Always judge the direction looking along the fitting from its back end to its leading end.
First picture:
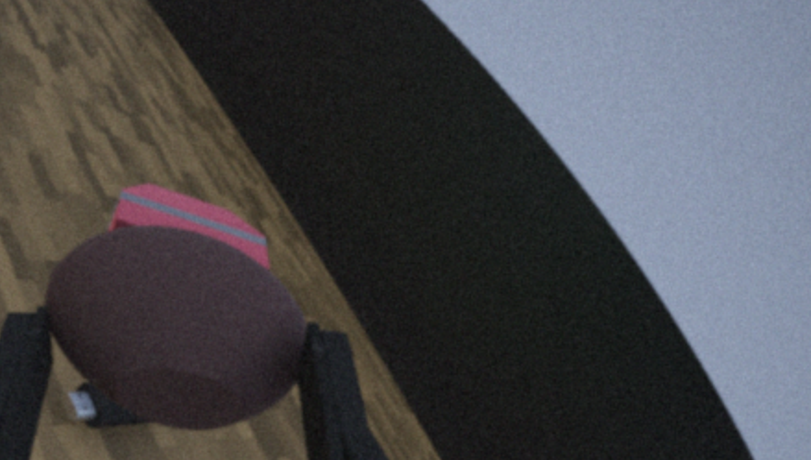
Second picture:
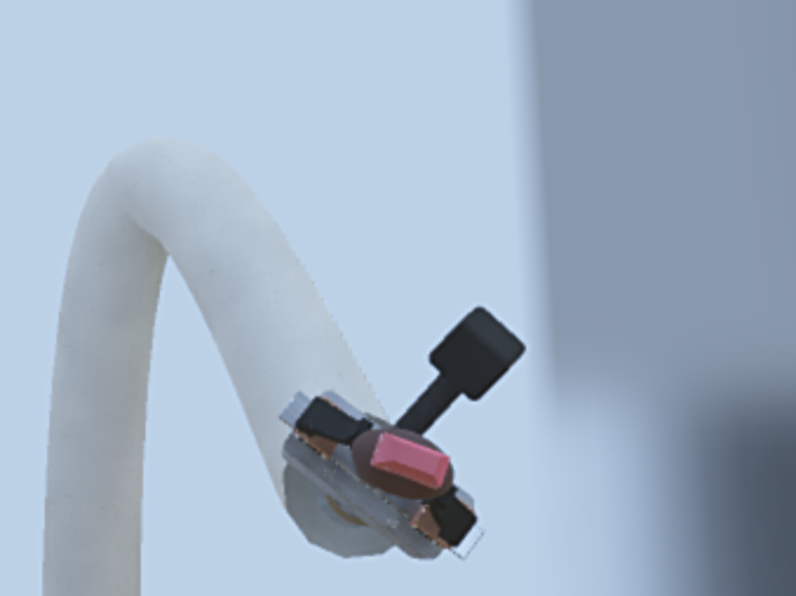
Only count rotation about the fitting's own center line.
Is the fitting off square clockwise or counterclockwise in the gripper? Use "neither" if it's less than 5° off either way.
Clockwise
